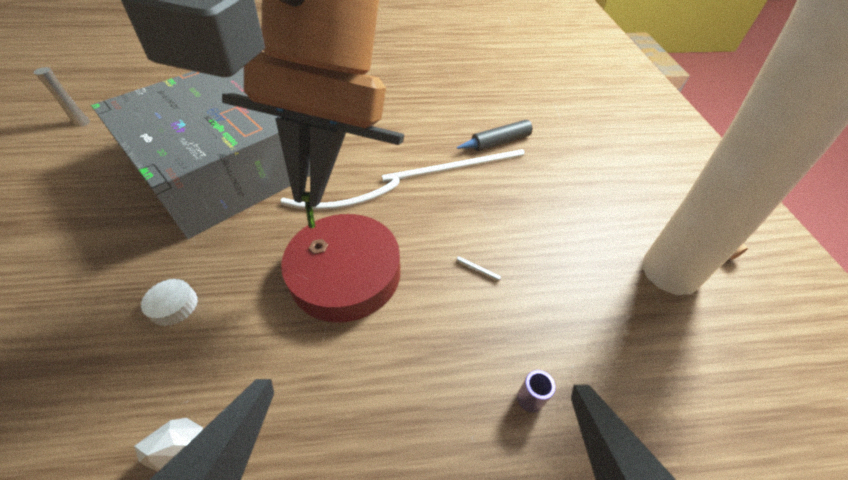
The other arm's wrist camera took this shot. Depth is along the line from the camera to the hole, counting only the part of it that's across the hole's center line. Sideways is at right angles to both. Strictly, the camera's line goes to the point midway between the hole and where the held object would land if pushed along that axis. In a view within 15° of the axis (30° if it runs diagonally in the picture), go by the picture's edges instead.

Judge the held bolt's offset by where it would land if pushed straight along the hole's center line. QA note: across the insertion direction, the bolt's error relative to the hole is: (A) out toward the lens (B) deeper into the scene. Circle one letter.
A
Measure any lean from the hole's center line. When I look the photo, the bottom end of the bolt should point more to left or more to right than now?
right
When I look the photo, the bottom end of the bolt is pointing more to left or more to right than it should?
left
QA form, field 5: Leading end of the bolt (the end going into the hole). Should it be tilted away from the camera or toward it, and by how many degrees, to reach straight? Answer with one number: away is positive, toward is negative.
9°
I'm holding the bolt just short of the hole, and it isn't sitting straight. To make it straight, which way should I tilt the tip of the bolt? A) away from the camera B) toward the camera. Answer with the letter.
A
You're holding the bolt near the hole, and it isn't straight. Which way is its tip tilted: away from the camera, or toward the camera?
toward
